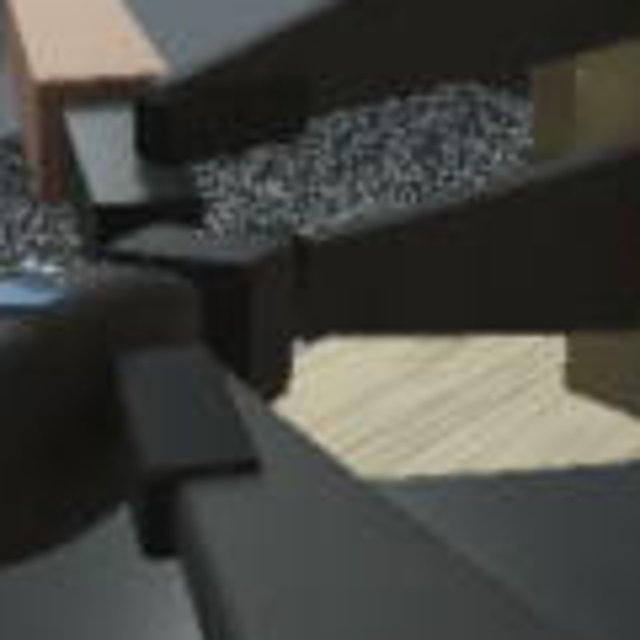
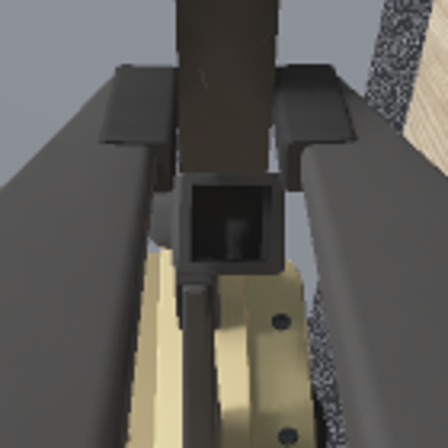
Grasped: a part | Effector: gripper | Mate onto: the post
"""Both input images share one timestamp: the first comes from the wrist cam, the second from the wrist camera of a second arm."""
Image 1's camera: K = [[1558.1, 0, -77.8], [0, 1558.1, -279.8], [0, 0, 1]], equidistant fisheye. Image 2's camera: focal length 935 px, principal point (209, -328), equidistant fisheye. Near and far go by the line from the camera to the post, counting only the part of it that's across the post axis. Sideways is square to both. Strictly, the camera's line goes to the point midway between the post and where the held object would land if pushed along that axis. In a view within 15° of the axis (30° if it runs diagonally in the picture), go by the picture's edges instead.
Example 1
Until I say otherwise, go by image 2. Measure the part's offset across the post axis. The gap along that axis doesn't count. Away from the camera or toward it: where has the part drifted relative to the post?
Toward it

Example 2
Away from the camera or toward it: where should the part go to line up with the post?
Away from it

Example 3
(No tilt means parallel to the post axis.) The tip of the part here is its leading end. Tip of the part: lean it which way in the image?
Left

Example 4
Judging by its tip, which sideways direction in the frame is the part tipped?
Right

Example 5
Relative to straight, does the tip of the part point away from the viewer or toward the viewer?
toward

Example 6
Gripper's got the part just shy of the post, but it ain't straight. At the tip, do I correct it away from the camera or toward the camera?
Away

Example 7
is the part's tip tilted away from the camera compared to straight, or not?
no

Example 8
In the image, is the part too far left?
No

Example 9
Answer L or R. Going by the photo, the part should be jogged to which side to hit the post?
L
